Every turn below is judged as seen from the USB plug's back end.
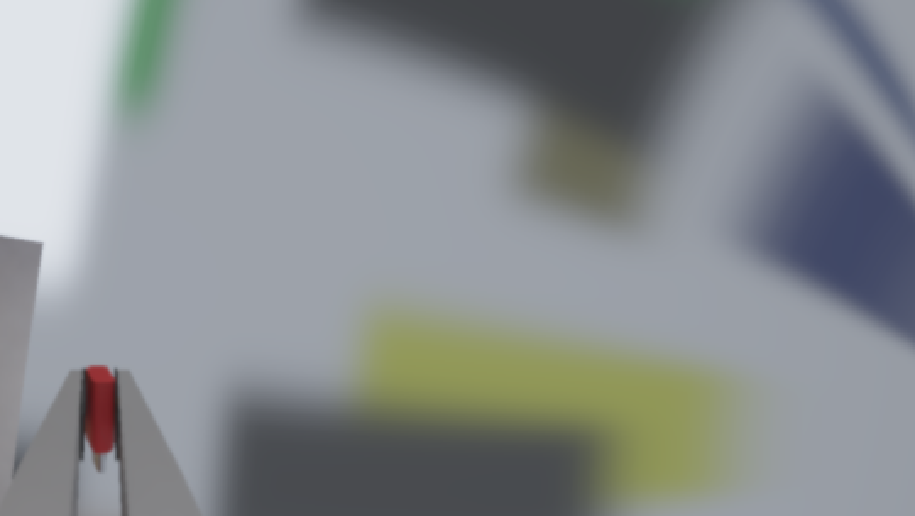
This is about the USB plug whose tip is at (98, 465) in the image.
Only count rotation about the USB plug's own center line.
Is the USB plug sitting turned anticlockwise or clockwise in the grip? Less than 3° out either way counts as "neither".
anticlockwise
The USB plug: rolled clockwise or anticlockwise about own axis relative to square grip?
anticlockwise
